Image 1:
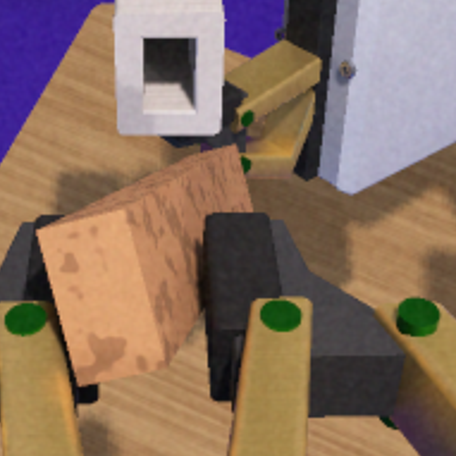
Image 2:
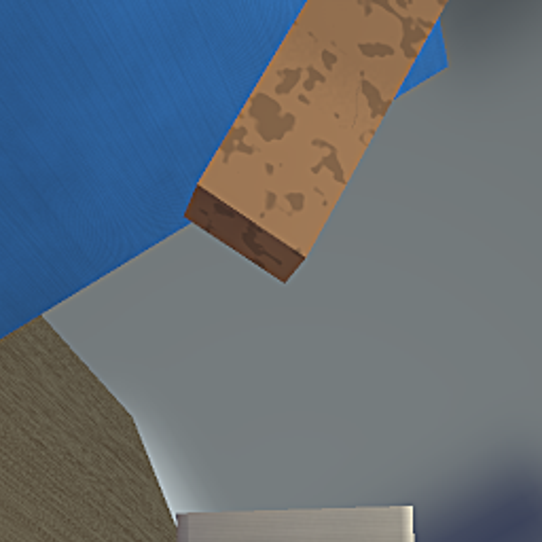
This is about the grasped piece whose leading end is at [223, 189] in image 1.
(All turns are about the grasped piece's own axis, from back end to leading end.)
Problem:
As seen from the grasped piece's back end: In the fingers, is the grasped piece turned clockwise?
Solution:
No

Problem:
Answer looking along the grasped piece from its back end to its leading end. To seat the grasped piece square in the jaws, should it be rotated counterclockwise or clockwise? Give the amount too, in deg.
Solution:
Clockwise, 14°

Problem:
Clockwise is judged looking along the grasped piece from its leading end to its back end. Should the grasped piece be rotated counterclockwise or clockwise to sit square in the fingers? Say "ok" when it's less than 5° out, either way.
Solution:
Counterclockwise

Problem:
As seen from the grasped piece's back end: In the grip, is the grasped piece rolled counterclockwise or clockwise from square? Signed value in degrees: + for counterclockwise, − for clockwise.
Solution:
+14
